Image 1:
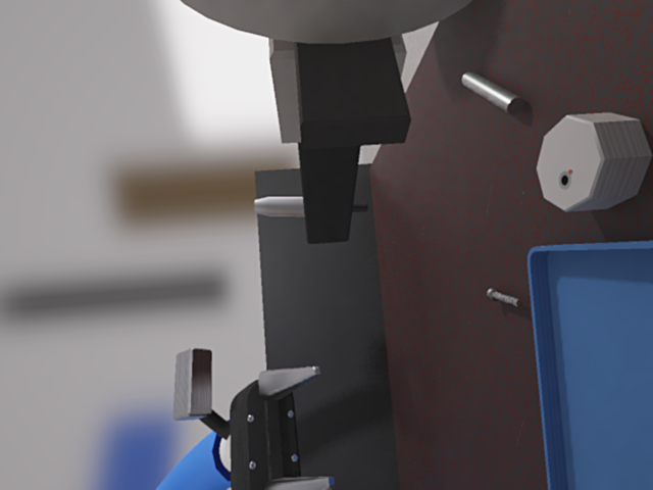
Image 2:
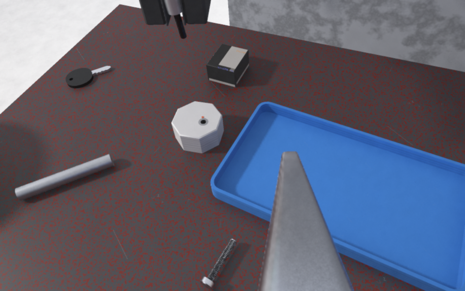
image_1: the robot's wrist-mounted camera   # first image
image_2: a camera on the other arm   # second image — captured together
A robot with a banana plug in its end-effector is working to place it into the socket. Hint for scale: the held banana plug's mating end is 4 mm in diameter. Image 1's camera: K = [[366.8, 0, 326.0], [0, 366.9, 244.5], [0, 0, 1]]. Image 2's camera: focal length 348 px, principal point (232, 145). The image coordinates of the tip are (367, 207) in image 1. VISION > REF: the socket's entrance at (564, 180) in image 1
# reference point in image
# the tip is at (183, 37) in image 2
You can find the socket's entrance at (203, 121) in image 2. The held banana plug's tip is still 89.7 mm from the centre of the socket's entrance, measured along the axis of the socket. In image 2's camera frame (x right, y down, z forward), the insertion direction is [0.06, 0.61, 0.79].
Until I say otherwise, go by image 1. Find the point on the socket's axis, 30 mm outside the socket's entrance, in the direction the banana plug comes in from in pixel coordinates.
(500, 184)
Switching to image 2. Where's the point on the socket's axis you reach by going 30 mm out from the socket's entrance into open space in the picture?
(198, 95)
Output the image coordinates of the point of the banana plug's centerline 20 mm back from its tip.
(174, 7)
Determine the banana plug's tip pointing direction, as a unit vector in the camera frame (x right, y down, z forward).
[0.15, 0.61, 0.78]
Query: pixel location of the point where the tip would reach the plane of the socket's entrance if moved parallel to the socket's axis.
(202, 131)
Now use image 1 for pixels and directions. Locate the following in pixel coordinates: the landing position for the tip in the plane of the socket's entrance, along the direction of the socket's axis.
(551, 194)
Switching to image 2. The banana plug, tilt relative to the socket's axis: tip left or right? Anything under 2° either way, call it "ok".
Right
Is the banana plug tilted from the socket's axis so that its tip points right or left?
Right
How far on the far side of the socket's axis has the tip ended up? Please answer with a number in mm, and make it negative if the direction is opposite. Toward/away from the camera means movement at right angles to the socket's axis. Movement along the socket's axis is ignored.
-10.5
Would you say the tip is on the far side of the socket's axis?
No
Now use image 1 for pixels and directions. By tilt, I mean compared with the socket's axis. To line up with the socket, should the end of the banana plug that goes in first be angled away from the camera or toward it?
away
